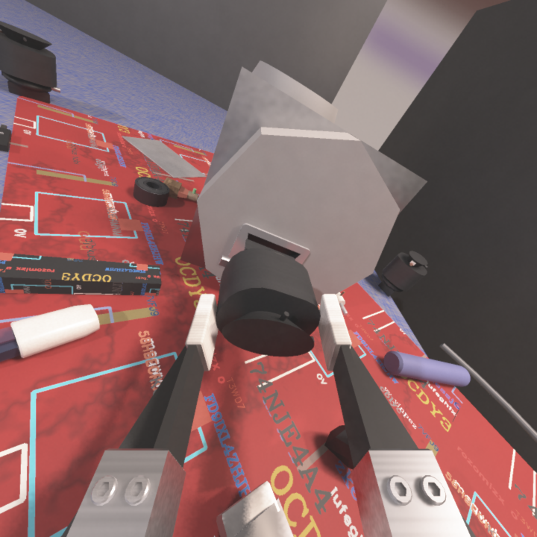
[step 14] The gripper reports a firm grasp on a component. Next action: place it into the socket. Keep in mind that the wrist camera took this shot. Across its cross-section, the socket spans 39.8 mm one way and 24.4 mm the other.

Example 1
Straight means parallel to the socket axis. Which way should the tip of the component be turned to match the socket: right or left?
Right

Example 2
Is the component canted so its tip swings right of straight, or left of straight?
Left

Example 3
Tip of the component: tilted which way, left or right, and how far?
2° to the left

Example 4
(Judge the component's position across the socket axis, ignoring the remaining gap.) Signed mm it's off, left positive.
3 mm

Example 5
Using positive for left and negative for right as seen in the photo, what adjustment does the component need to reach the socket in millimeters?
-3 mm

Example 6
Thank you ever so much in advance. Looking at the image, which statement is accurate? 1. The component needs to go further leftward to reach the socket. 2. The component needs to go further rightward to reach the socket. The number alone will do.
2

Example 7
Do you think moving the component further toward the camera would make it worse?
Yes

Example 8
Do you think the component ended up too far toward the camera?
Yes

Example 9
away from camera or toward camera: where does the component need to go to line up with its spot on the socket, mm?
away from camera, 5 mm
